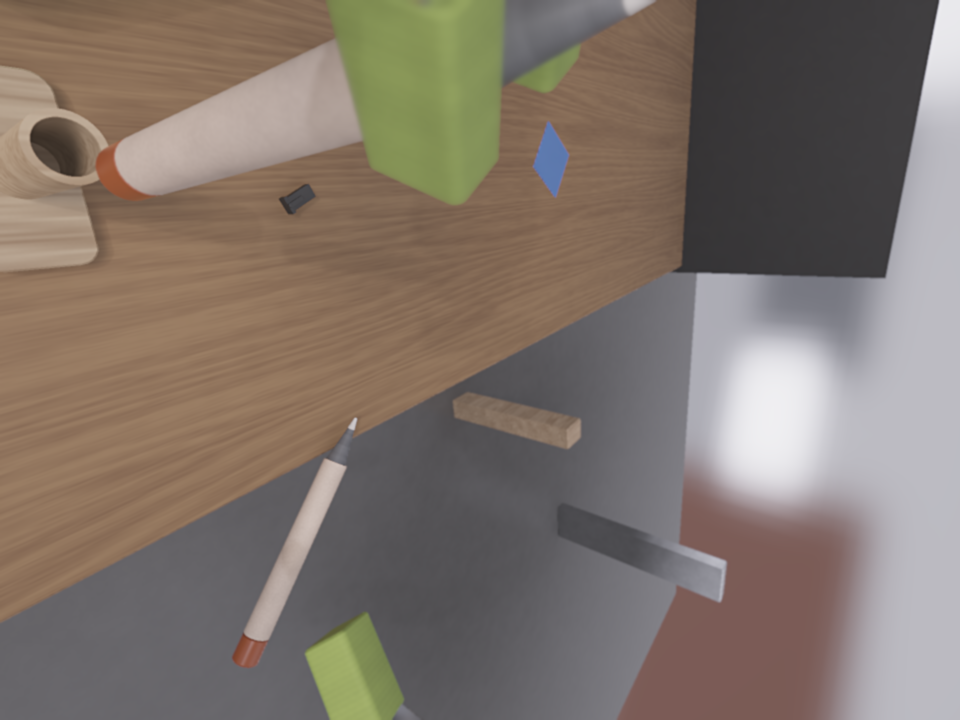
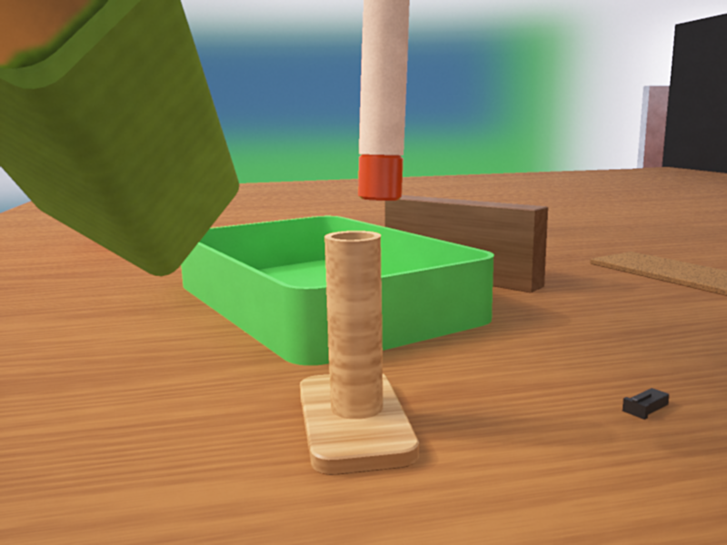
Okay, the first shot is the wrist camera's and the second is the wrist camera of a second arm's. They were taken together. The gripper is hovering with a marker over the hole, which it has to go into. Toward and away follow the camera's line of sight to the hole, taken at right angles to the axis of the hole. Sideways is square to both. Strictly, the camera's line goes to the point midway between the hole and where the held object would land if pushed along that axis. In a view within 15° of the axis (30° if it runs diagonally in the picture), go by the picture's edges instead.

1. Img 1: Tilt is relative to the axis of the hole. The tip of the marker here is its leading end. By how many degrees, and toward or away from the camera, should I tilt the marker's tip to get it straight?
4 degrees, away from the camera.
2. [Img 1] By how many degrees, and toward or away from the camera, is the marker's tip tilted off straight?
4 degrees, toward the camera.
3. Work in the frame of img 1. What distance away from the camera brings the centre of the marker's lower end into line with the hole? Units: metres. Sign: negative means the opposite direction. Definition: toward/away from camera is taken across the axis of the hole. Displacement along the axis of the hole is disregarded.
-0.0042
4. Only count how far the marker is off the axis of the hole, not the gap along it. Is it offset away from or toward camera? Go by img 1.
Away
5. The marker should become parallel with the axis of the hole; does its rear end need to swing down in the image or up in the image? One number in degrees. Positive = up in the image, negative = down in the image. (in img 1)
-1
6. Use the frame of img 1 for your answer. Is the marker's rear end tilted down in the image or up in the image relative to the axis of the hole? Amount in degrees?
1° up
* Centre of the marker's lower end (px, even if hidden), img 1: (126, 173)
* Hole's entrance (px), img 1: (67, 147)
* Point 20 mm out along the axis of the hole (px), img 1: (90, 136)
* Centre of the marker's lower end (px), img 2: (379, 199)
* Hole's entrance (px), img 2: (352, 235)
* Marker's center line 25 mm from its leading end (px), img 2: (382, 115)
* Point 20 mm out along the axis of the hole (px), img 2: (351, 173)
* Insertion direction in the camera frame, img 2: [0.02, 0.97, 0.24]
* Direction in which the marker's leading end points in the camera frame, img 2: [-0.03, 0.98, 0.18]
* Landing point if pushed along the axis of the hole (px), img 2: (380, 238)
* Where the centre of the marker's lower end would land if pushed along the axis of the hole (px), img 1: (111, 178)
